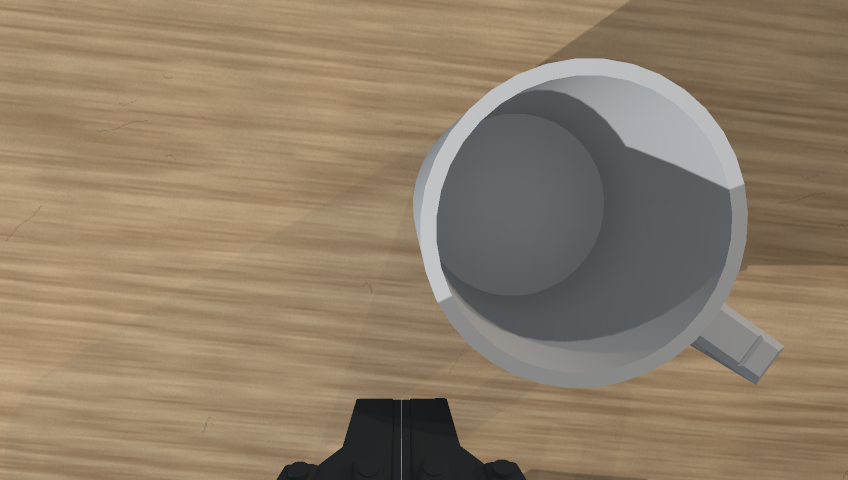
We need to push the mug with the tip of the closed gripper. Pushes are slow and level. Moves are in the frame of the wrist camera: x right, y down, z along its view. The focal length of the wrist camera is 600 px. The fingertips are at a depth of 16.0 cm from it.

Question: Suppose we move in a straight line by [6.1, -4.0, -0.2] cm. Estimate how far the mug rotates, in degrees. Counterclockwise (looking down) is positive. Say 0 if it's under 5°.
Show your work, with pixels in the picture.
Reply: The push goes from [401, 427] to [631, 279].
In the picture, it goes mostly right.
The center of mass is at [551, 224]. Projected to the push's height, it's at [575, 232].
The push's line passes below the center of mass.
Pushing right, below the center of mass, turns it counterclockwise.
Answer: 41
